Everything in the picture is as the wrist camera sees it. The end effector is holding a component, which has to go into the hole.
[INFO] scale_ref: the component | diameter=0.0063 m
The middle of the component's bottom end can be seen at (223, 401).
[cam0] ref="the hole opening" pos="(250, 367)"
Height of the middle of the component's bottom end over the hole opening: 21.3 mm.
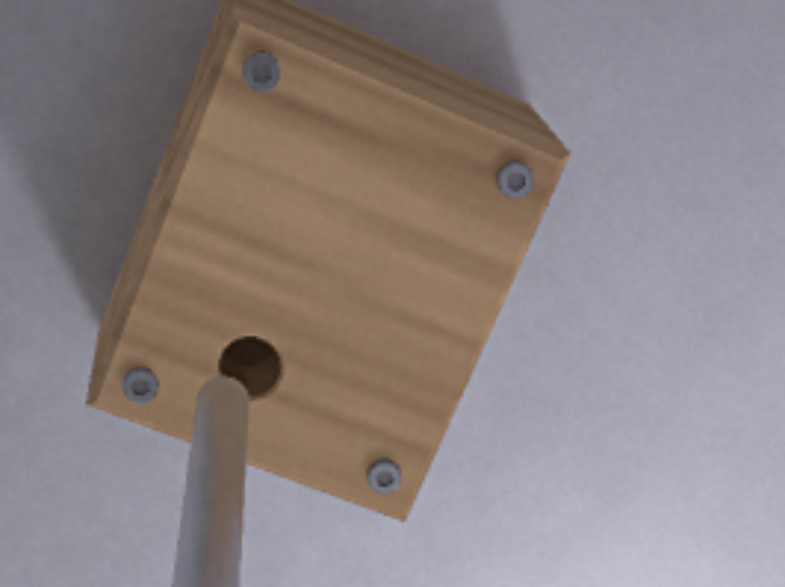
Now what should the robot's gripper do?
Tilt the component's back end 2° to the right, pivoting on its leading end. Move the component 3.5 mm to the right and 2.4 mm further from the camera. Then guide it straight in.
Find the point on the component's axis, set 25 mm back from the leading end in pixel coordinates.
(216, 473)
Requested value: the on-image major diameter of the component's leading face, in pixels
53 px
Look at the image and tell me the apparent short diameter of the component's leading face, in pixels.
50 px
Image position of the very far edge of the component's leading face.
(224, 427)
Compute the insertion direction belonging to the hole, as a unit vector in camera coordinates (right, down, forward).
[-0.11, -0.42, 0.90]
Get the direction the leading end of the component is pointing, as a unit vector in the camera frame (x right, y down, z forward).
[-0.07, -0.42, 0.90]
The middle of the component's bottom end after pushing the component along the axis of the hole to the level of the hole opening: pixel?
(221, 350)
